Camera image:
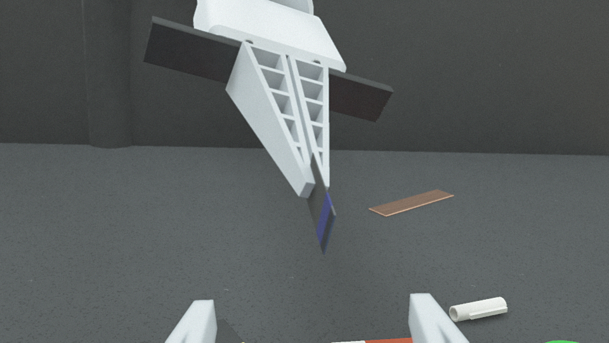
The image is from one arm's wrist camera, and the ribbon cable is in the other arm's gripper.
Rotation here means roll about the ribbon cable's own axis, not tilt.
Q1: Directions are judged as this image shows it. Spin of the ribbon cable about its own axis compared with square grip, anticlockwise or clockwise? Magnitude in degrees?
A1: 14° anticlockwise
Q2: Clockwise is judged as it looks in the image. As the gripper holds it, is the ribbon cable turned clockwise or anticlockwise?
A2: Anticlockwise
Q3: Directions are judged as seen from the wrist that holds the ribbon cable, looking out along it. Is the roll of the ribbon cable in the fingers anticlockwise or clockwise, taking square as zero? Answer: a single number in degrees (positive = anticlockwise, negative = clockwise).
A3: -14
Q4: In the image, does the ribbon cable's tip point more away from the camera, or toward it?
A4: Toward
